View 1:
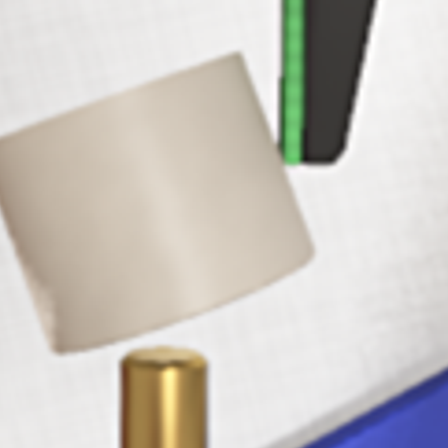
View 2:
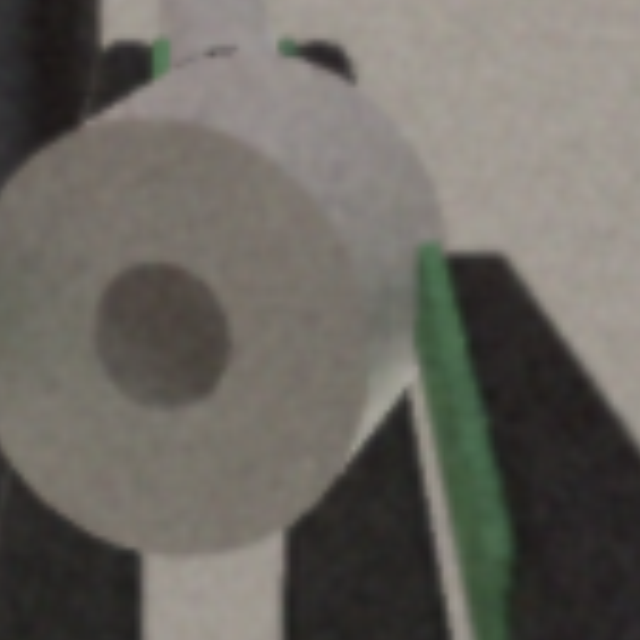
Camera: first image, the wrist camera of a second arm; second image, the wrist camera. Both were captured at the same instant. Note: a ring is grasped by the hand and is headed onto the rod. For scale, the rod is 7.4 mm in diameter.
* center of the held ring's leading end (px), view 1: [184, 303]
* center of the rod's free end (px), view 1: [164, 353]
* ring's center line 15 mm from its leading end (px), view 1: [122, 134]
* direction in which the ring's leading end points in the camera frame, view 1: [0.34, 0.94, -0.08]
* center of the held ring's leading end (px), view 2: [261, 246]
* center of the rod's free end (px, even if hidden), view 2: [231, 218]
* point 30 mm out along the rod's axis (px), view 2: [250, 421]
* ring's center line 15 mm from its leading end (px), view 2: [180, 318]
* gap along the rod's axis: 4.2 mm
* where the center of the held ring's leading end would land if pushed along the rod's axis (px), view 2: [258, 222]
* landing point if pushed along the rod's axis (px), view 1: [184, 353]

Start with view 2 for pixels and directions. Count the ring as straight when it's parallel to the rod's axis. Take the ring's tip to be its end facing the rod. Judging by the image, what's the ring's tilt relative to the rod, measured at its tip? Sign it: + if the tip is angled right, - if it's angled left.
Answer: 19°

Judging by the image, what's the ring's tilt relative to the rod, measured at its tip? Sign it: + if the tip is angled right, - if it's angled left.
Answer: 19°

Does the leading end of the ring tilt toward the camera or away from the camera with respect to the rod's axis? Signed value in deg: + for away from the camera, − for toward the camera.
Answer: 7
